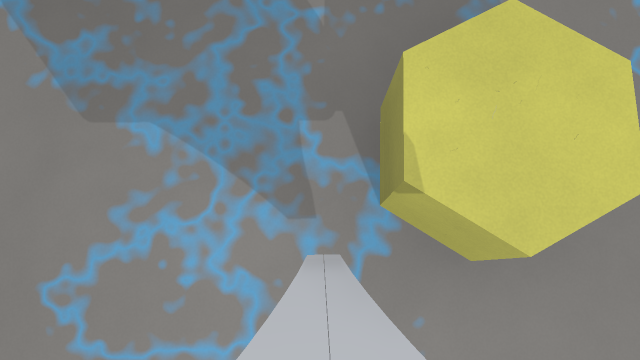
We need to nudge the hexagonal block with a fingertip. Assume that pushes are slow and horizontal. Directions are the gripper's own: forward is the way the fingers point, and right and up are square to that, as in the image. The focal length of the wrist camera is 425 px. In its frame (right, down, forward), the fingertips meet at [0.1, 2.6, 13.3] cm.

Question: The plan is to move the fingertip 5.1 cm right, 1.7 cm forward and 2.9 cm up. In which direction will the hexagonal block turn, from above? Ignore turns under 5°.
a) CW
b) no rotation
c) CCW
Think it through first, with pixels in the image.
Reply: The push goes from [323, 261] to [473, 156].
In the image, it goes mostly right.
The center of mass is at [490, 141]. Projected to the push's height, it's at [482, 147].
The push's line passes through the center of mass.
Pushing right, through the center of mass, slides it with almost no turn.
Answer: b
